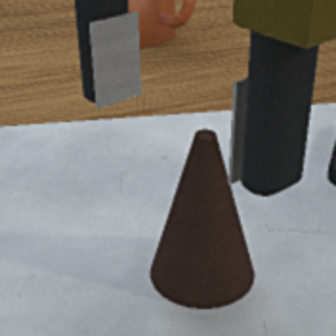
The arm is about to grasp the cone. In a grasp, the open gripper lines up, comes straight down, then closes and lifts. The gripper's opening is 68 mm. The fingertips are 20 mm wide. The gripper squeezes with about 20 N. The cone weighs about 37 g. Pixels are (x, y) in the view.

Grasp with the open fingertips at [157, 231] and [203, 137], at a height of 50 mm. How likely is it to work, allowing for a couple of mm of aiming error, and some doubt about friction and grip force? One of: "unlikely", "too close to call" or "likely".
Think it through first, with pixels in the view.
Way in: clear.
The fingers overlap it by 16 mm from their tips.
Width at the pads: 16 mm
Once gripped, the pads press on it about 15° from head-on.
Weight: about 37 g
Center of mass: [203, 235], 2 mm horizontally from the middle of where it's gripped
The pads can hold that.
Answer: likely
